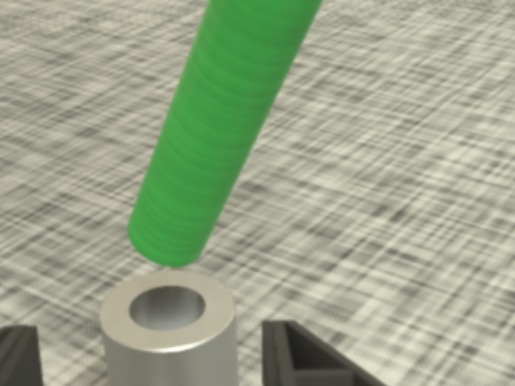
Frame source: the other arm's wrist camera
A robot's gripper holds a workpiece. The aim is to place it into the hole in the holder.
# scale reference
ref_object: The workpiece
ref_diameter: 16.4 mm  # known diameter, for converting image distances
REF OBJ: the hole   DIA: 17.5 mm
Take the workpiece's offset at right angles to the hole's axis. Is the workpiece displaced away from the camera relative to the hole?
No
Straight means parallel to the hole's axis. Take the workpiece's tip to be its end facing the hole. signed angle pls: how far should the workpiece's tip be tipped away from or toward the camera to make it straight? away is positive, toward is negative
-19°
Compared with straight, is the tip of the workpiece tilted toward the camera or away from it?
The tip is tilted 19° away from the camera.
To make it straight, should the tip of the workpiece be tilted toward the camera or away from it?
The tip should be tilted 19° toward the camera.
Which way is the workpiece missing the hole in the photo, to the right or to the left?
It's missing it to the right.
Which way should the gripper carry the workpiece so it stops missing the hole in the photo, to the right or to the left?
It should carry it to the left.
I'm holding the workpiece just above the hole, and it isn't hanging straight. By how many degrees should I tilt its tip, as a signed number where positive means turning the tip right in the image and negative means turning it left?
20°
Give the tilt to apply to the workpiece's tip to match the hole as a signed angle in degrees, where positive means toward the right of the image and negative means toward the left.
+20°
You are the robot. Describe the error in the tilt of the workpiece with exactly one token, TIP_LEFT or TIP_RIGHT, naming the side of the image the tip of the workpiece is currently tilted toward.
TIP_LEFT
